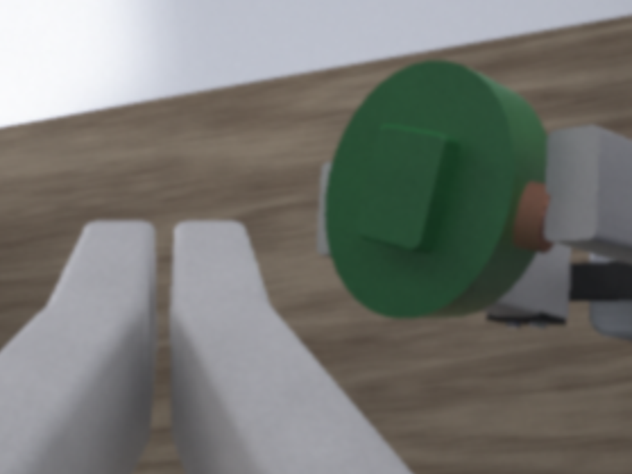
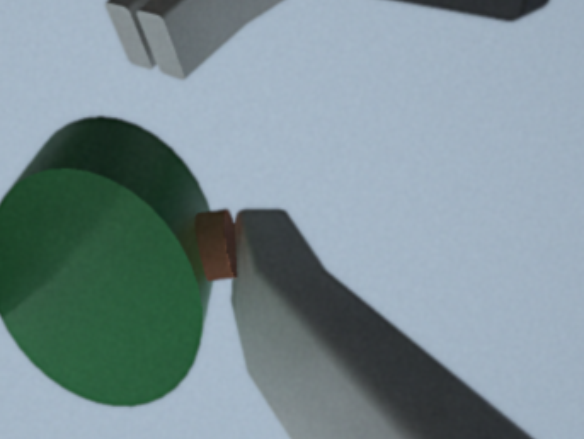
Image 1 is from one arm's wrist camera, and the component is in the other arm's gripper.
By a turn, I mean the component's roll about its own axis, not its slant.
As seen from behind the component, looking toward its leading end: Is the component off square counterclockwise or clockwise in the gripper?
Counterclockwise
